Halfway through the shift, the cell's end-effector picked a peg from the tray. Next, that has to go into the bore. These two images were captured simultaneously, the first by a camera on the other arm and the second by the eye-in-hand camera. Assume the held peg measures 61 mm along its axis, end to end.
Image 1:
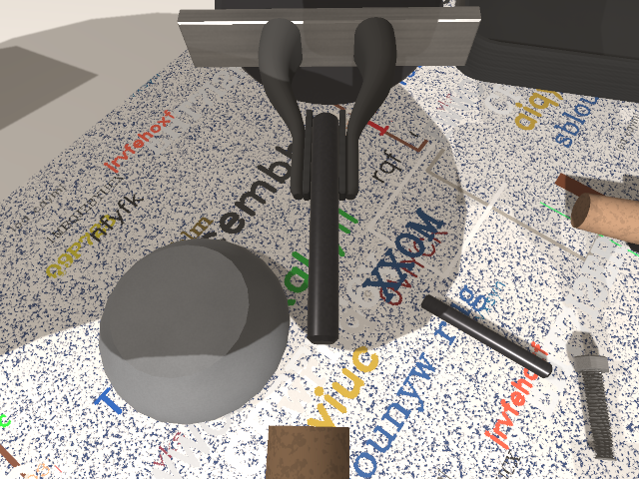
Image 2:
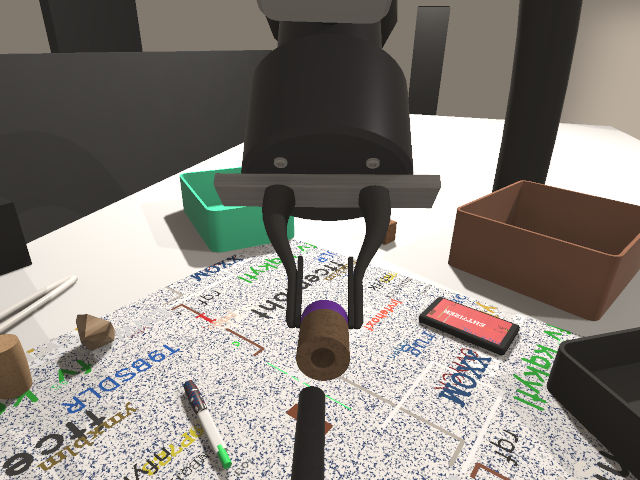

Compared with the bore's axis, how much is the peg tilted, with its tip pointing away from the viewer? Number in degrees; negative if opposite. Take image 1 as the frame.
0.8
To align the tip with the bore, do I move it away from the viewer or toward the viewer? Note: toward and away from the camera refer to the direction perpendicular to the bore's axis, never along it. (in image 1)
Away
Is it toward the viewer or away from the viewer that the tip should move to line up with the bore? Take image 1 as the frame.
Away
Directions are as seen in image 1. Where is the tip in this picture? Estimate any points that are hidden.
[322, 343]
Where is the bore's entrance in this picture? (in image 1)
[309, 426]
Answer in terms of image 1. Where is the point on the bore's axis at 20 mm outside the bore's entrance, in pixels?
[312, 331]
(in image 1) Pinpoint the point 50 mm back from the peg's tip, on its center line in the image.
[325, 153]
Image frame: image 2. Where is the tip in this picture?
[312, 394]
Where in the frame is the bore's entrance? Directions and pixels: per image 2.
[322, 359]
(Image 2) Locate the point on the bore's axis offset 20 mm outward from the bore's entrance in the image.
[321, 406]
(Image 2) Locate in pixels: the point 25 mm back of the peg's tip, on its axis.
[307, 472]
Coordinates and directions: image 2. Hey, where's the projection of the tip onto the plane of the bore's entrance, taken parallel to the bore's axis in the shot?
[315, 355]
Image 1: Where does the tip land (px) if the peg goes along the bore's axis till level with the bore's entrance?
[321, 426]
